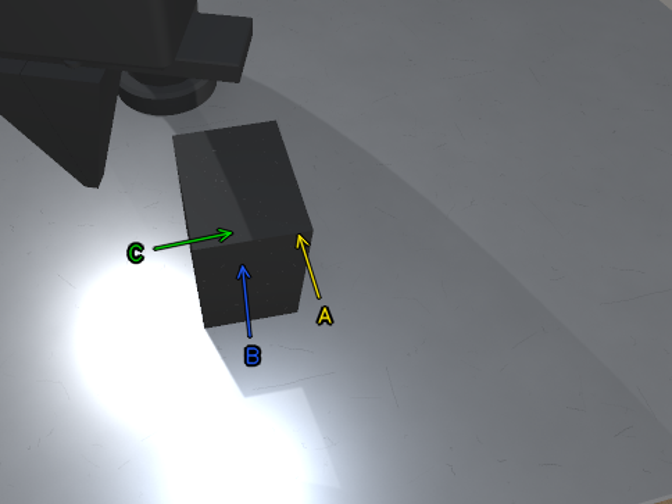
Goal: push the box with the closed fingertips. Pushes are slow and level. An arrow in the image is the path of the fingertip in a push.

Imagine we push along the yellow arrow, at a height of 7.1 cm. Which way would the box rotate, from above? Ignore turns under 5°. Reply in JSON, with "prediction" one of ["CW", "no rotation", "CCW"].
{"prediction": "CCW"}

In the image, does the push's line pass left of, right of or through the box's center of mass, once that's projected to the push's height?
Right of it

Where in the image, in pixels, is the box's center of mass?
(238, 229)

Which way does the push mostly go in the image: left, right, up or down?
up

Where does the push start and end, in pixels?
From (319, 297) to (299, 235)
